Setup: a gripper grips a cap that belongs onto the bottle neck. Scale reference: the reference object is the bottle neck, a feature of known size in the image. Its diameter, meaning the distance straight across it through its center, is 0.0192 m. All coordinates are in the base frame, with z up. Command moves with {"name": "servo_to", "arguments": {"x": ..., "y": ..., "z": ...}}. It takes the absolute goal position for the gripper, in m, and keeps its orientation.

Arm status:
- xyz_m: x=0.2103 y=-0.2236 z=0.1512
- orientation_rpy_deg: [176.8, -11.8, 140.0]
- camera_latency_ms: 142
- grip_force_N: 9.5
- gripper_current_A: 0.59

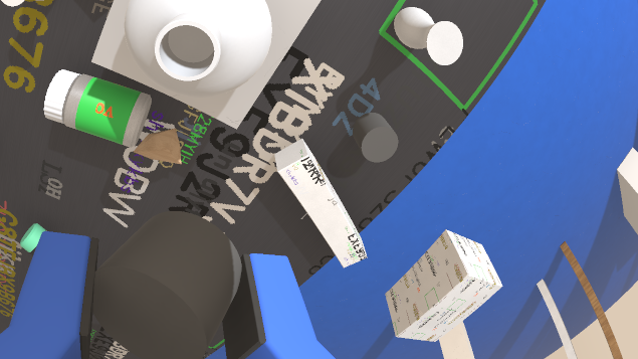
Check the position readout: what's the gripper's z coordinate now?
0.1512 m
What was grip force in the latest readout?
9.5 N
